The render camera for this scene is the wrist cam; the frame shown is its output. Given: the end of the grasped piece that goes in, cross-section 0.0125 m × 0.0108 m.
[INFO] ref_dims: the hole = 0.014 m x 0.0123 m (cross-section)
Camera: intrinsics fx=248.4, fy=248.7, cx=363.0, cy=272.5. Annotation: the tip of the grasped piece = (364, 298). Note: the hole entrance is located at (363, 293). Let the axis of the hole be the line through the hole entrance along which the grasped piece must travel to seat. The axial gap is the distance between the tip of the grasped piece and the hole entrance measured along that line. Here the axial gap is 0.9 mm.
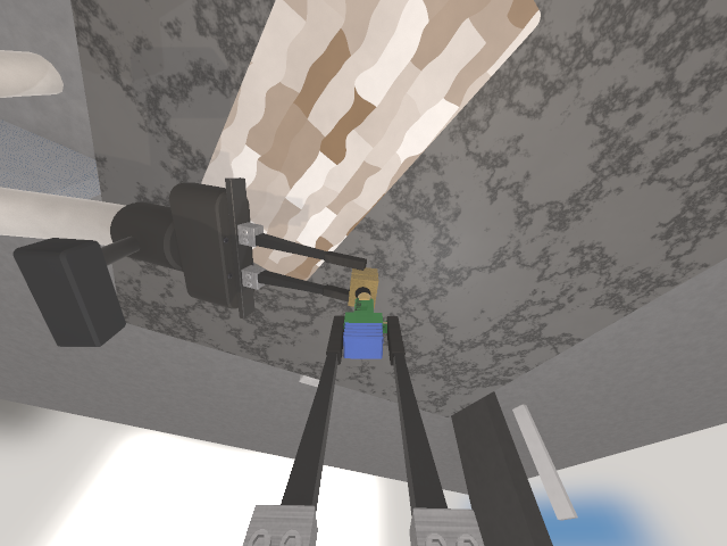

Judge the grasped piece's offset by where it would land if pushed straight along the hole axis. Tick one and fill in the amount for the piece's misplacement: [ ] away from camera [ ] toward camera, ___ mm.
Away from camera, 3 mm
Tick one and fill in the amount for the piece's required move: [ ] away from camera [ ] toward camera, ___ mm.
Toward camera, 3 mm
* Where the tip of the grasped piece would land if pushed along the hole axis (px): (364, 297)
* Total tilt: 0°
